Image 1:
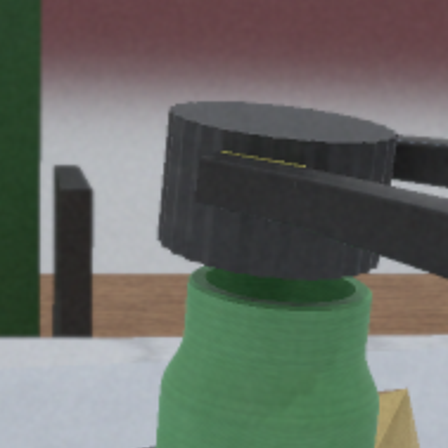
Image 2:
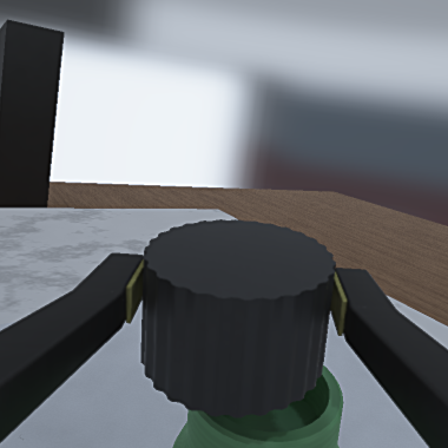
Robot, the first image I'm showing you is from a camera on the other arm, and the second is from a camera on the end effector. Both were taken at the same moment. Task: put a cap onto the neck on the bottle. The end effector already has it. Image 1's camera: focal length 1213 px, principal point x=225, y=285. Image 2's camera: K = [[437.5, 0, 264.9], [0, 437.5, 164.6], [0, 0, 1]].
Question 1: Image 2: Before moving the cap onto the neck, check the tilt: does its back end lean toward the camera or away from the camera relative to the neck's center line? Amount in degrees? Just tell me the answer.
2° toward
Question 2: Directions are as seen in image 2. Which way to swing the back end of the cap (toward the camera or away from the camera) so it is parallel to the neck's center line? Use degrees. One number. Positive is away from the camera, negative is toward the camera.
2
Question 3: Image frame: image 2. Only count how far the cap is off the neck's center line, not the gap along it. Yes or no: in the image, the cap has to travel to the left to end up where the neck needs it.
No
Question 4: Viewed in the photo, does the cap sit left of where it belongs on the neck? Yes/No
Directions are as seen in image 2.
Yes
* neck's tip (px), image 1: x=280, y=282
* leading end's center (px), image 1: x=267, y=247
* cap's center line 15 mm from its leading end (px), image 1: x=275, y=183
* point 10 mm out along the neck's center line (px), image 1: x=284, y=241
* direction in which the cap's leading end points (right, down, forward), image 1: [-0.11, 0.95, 0.28]
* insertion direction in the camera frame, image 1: [-0.08, 0.96, 0.25]
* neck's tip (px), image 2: x=267, y=383
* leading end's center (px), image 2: x=233, y=348
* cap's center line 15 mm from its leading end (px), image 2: x=237, y=300
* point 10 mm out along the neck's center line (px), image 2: x=270, y=352
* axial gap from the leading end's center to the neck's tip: 10 mm
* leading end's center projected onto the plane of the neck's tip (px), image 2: x=230, y=380
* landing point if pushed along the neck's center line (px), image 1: x=264, y=290
